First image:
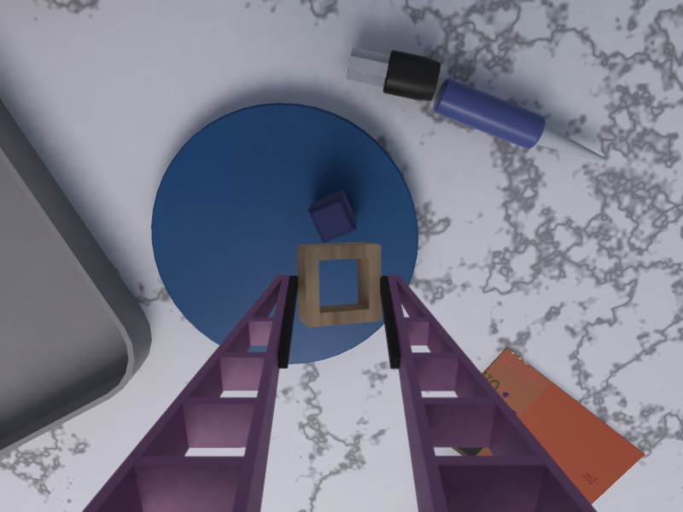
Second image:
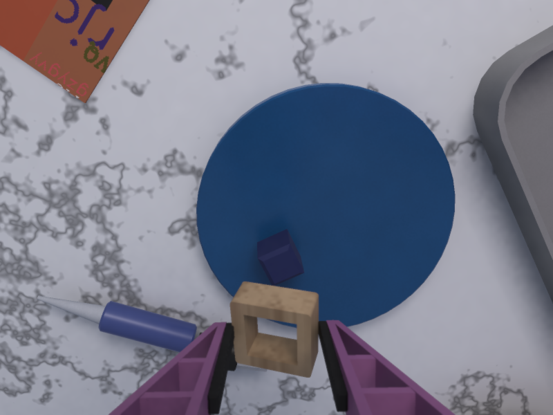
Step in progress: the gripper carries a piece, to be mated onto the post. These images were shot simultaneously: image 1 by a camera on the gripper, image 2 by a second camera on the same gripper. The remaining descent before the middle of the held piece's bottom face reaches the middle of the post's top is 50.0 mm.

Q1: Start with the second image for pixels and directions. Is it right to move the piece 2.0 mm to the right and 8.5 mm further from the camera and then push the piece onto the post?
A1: No. Swing the piece's tail end 20° to the right and 7° nearer to the camera, pivoting on its leading end. Twist it 24° anticlockwise, as seen from its tail end. Then make that move, and guide it straight on.
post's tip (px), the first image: (332,220)
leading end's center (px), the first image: (334,280)
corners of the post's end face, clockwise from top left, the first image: (313,213), (339,201), (351,228), (324,239)
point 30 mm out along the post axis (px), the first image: (328,238)
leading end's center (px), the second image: (280,317)
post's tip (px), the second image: (281,267)
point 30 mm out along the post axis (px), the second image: (286,306)
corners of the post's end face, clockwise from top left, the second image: (262,261), (288,250), (299,272), (274,283)
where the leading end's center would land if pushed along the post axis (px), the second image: (273,248)
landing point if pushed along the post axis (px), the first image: (339,242)
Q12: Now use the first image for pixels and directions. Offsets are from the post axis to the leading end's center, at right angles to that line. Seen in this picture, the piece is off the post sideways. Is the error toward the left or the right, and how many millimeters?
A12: Toward the right, 2.7 mm
